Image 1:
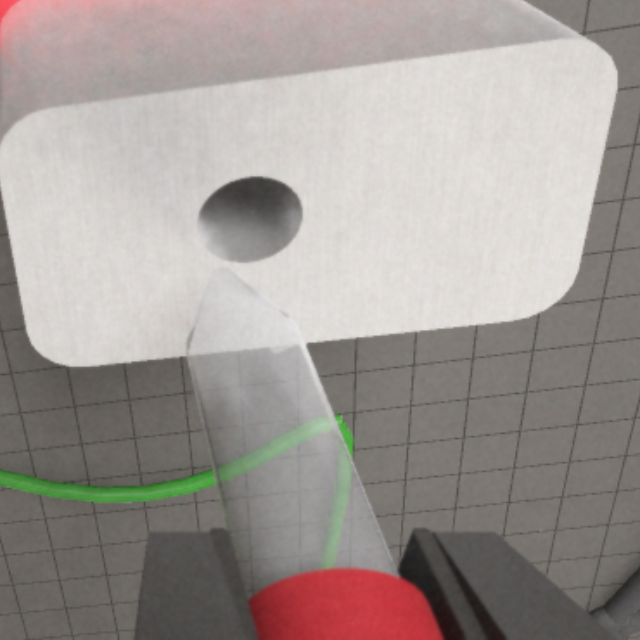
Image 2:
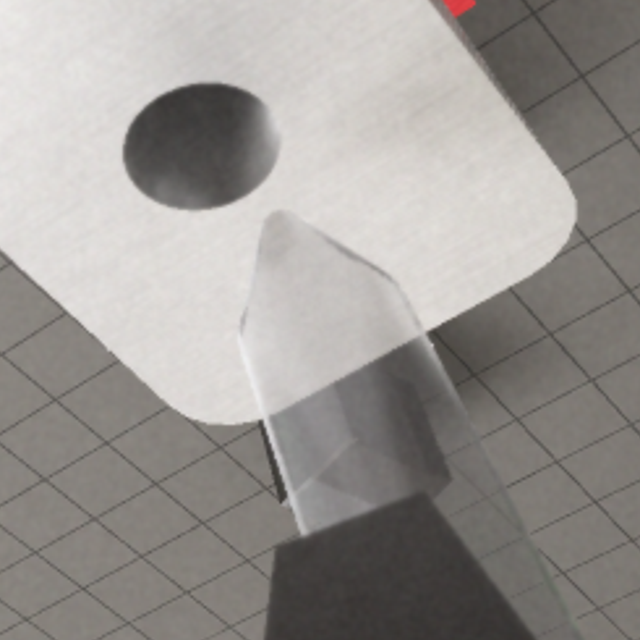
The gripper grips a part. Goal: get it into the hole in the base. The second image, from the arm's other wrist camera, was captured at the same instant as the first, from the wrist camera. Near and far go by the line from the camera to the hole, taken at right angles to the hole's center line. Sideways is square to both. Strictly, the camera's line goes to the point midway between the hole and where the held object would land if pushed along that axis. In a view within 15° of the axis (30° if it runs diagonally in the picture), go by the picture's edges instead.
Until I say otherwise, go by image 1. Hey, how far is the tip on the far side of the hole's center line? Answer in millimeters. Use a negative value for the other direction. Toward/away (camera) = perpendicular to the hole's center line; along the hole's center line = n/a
1.3

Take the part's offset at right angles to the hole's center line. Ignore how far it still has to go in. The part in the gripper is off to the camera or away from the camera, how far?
Away from the camera, 1.3 mm.

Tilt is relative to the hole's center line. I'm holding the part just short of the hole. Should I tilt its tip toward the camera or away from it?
Away from the camera.

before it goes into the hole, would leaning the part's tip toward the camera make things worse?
yes

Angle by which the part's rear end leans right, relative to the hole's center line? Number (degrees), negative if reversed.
-2

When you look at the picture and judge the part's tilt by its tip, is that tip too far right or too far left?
The tip is too far right.
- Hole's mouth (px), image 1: [249, 220]
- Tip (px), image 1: [221, 276]
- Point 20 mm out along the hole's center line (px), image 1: [285, 297]
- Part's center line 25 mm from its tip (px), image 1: [259, 398]
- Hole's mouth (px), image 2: [201, 148]
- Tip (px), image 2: [280, 224]
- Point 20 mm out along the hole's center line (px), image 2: [235, 269]
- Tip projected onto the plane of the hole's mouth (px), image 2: [262, 171]
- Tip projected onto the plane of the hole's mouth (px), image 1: [208, 242]
